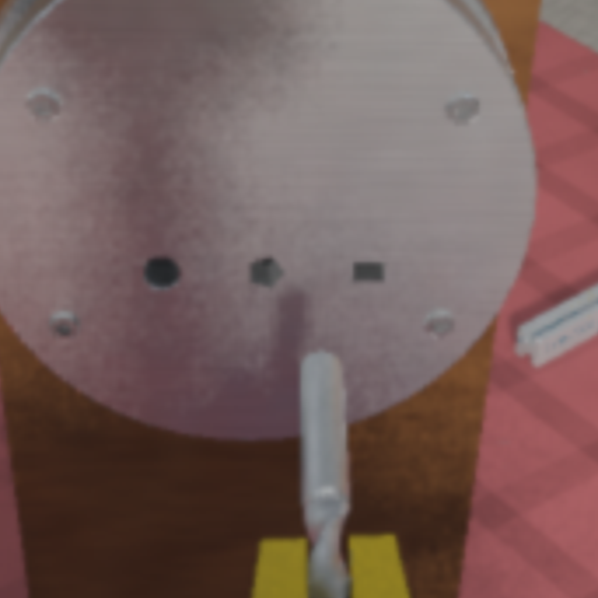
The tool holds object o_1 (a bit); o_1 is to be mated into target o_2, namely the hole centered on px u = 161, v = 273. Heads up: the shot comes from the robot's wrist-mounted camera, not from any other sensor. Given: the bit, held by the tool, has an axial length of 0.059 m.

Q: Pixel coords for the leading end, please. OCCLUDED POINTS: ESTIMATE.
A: (321, 366)
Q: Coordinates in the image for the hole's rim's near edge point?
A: (160, 257)
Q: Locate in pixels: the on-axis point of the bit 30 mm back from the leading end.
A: (327, 528)
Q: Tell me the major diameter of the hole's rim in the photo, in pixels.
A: 37 px
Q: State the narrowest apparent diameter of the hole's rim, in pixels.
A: 31 px
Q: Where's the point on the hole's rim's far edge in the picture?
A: (163, 288)
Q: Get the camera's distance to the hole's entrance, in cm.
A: 24.6 cm
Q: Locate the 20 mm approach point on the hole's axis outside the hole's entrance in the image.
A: (161, 352)
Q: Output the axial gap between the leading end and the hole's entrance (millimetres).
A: 45.0 mm
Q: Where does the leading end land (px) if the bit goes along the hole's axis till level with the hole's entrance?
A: (299, 178)
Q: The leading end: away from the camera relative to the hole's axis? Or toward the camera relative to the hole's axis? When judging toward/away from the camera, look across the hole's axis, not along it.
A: toward
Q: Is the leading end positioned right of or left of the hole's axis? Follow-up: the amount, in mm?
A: right, 20.9 mm
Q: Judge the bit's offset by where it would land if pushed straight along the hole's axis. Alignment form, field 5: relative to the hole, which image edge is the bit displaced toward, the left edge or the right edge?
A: Right edge
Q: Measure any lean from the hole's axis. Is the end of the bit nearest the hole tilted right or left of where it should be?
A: right
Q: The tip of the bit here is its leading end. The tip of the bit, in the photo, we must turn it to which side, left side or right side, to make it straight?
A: left
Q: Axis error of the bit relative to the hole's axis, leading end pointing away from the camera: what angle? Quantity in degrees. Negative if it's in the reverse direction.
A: 0
